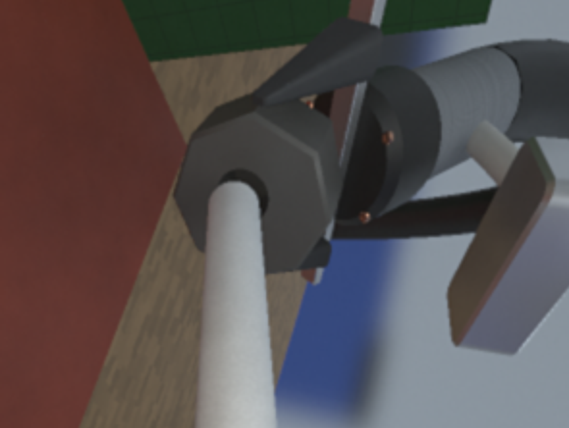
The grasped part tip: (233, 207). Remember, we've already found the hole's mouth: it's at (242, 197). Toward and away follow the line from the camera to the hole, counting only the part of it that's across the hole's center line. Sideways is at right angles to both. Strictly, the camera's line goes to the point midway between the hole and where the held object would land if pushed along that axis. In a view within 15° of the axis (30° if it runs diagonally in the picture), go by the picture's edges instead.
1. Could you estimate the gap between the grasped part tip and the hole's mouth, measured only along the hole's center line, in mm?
12.7 mm

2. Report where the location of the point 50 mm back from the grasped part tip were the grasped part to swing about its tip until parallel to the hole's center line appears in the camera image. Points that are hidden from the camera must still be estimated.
(185, 287)

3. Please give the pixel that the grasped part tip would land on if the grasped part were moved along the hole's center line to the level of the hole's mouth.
(243, 191)

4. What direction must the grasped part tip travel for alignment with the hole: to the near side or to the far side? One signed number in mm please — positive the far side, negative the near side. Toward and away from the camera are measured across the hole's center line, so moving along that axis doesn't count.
2.2

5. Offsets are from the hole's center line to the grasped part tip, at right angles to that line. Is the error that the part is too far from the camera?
No

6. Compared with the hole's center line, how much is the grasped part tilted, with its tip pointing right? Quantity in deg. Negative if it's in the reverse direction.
-15

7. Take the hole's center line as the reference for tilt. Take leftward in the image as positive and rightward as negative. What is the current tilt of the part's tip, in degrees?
15°

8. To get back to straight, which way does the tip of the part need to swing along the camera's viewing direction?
Toward the camera

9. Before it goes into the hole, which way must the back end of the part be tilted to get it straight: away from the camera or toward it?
The back end must be tilted 9° away from the camera.
